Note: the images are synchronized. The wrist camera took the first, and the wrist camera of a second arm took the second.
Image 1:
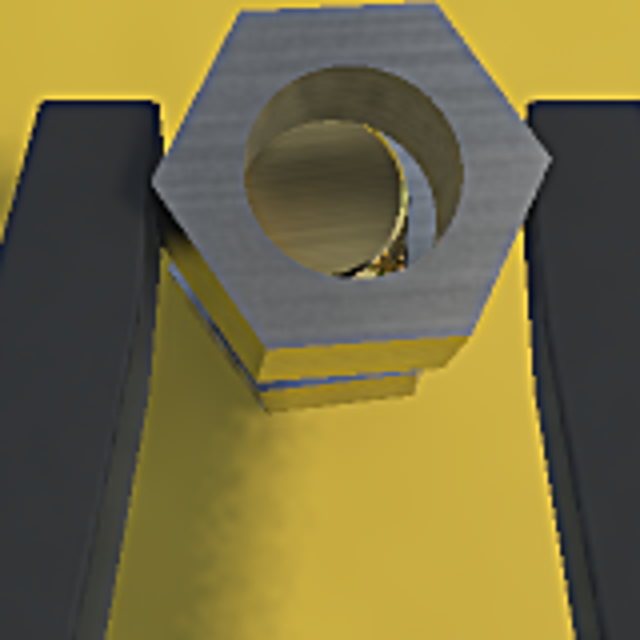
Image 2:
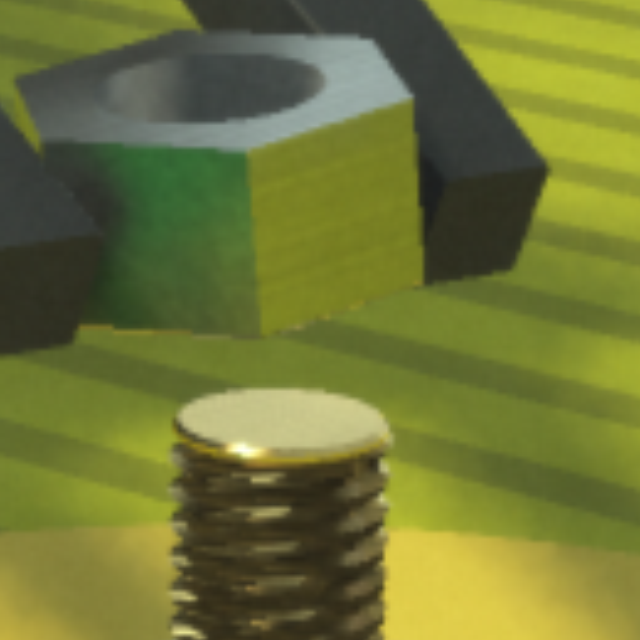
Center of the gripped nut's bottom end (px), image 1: (335, 217)
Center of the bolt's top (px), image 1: (317, 193)
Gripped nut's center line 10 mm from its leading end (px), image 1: (348, 183)
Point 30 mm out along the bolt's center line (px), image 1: (308, 82)
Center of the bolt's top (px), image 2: (281, 418)
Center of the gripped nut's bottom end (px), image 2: (225, 272)
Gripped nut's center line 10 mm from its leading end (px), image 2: (214, 137)
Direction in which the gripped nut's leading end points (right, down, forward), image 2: [0.04, 0.90, 0.43]
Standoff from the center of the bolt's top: 9.8 mm
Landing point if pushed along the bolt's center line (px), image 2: (224, 405)
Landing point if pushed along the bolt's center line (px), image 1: (337, 246)

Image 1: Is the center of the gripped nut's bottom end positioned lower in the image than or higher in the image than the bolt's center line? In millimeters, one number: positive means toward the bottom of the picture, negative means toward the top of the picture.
+4.6

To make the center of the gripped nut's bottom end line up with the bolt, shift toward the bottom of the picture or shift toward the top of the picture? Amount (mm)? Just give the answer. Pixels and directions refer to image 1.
4.6 mm up

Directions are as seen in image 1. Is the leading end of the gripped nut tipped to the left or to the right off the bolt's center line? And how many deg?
6° left

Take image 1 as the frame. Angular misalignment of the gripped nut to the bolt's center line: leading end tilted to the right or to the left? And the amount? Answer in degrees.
6° left
